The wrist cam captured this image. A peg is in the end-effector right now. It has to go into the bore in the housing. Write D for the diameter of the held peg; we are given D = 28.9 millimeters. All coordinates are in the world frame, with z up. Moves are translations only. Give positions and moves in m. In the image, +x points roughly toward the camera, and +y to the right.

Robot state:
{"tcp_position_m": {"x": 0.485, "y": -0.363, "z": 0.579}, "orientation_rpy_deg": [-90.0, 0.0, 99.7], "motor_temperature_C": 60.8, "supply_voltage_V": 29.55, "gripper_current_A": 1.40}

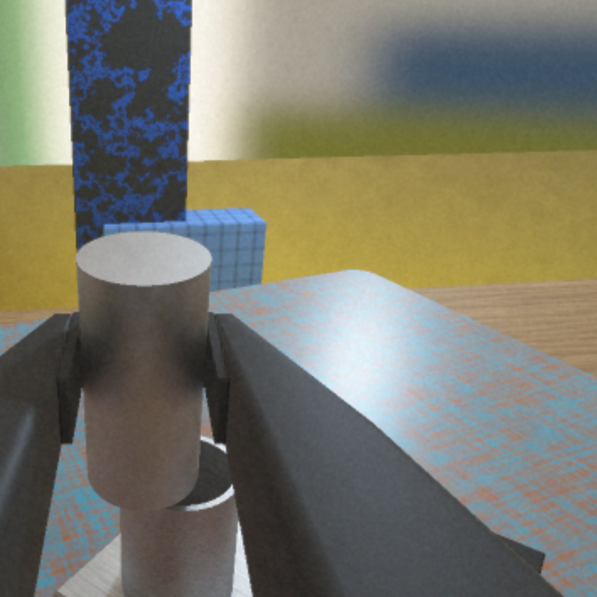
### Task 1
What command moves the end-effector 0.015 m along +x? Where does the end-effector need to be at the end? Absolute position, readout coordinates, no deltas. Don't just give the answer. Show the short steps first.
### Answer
Now at {"x": 0.485, "y": -0.363, "z": 0.579}
Move by {"x": 0.015, "y": 0.000, "z": 0.000}
x: 0.485 + 0.015 = 0.500
y: -0.363 + 0.000 = -0.363
z: 0.579 + 0.000 = 0.579
So: {"x": 0.500, "y": -0.363, "z": 0.579}
